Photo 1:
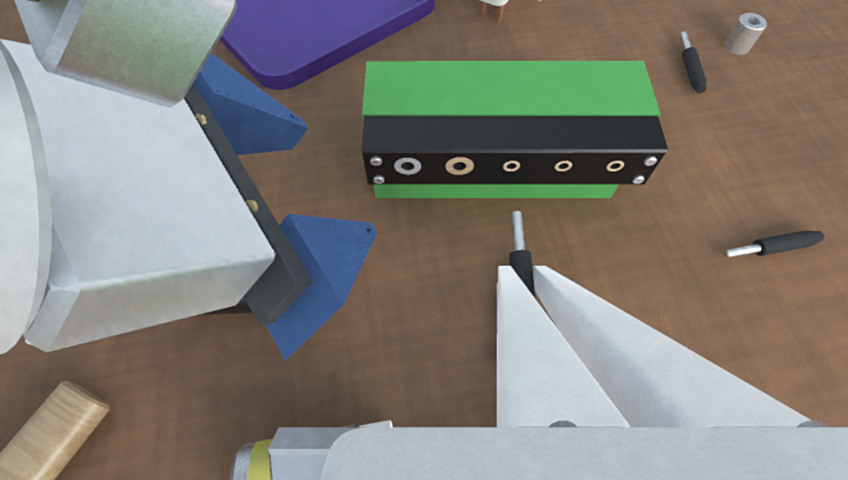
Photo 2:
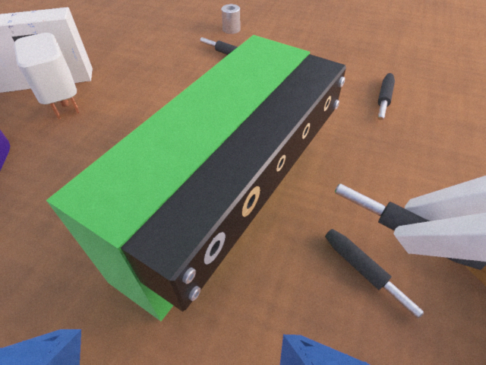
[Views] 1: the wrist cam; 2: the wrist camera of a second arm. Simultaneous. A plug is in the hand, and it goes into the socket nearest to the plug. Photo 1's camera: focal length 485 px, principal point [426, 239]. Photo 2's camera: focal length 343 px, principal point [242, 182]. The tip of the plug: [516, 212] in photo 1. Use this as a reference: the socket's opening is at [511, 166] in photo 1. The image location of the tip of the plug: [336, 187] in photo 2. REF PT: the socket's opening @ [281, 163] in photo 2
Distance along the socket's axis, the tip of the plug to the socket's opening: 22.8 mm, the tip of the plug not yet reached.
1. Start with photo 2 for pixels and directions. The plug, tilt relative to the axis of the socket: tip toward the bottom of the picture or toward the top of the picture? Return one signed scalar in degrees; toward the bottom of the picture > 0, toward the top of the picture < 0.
-3

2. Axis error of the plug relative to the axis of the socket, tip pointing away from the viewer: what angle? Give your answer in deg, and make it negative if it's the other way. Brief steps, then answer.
If it were straight, the plug would be seen about 83° from end-on
It's seen about 87° from end-on
Its back end leans 87 - 83 = 4° away from the viewer, so its tip points toward the viewer
Answer: -4

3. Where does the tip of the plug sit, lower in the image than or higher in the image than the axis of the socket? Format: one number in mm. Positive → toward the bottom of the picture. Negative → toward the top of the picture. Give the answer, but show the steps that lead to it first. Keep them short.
Tip at [336, 187], socket at [281, 163]
Gap along the axis ≈ 22.8 mm
Pushed straight in, it lands at [281, 163]
Its miss has a component of 0.2 px toward the bottom of the picture
Scale that way ≈ 2.6 px/mm
Offset = 0.2 / 2.6 = 0.1 mm
Answer: 0.1

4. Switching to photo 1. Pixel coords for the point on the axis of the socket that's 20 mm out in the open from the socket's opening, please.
[515, 206]

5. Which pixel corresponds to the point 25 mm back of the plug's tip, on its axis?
[521, 271]

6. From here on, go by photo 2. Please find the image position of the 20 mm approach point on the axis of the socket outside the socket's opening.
[329, 184]

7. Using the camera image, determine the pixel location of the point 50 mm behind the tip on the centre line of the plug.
[479, 260]

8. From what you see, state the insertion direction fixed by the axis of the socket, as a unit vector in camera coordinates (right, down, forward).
[-0.84, -0.41, 0.36]

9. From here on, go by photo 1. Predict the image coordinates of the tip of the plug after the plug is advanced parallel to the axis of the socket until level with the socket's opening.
[511, 166]
